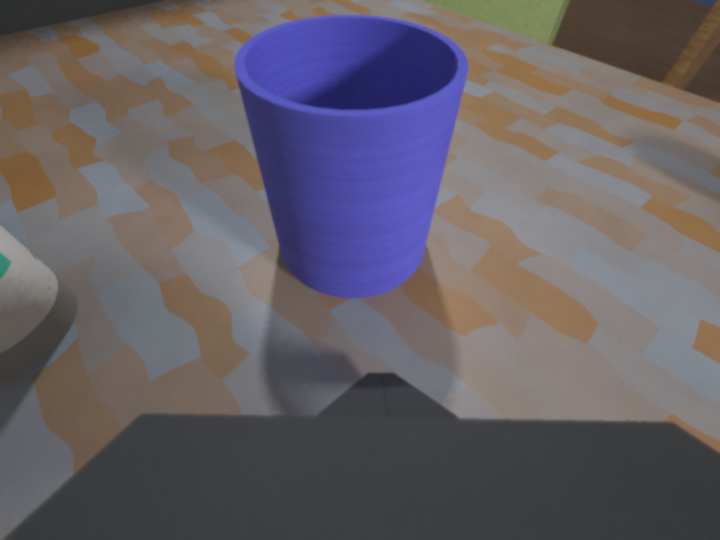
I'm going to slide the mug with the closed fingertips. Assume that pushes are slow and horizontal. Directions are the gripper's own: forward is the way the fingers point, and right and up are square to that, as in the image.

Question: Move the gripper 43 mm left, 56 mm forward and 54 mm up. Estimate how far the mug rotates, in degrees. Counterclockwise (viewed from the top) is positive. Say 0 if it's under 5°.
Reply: -28
